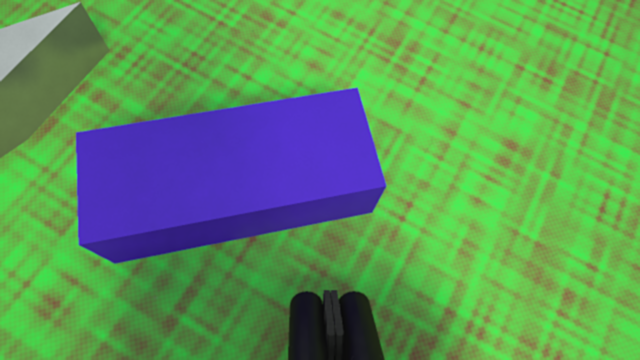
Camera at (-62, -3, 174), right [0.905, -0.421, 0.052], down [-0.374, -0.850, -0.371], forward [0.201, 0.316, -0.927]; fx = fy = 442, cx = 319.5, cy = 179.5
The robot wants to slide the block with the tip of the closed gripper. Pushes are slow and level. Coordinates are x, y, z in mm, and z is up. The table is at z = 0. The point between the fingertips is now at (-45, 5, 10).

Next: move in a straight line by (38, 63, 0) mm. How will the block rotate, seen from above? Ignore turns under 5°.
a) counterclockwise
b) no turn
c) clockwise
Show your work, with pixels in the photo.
The push goes from (329, 313) to (346, 132).
In the photo, it goes mostly up.
The center of mass is at (235, 175). Projected to the push's height, it's at (237, 181).
The push's line passes right of the center of mass.
Pushing up, right of the center of mass, turns it counterclockwise.
Answer: a
